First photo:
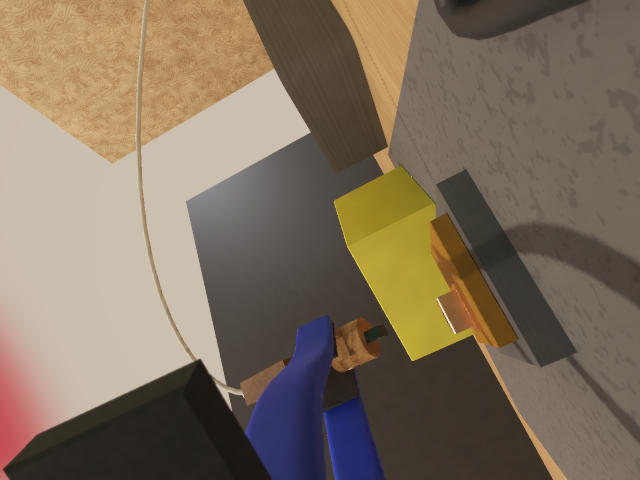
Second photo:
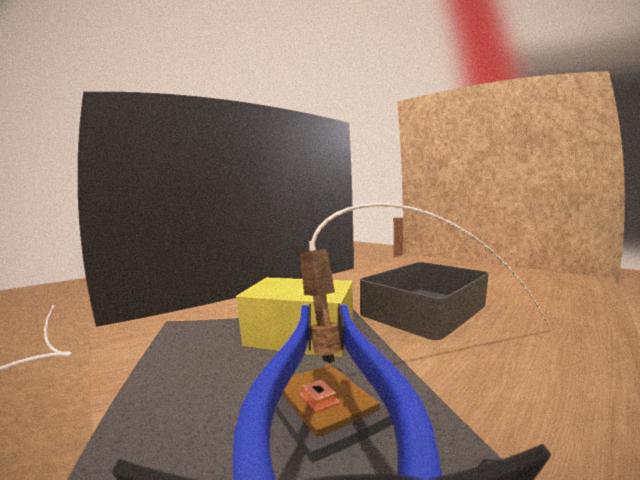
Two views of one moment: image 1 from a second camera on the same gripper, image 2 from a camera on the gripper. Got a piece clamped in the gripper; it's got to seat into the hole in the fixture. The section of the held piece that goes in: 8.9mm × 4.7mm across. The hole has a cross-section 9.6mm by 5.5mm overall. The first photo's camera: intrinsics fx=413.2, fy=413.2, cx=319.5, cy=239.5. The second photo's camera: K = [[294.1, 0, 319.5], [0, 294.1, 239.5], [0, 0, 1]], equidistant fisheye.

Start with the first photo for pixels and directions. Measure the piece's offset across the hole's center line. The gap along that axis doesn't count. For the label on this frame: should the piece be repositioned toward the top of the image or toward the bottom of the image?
Bottom
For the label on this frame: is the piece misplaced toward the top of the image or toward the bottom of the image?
Top
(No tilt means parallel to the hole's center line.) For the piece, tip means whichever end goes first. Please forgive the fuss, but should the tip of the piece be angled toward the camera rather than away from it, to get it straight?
No
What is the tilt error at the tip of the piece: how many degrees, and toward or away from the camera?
14° toward the camera
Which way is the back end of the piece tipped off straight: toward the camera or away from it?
The back end is tipped away from the camera.
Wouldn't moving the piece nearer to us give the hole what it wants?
No
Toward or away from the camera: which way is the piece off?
Toward the camera
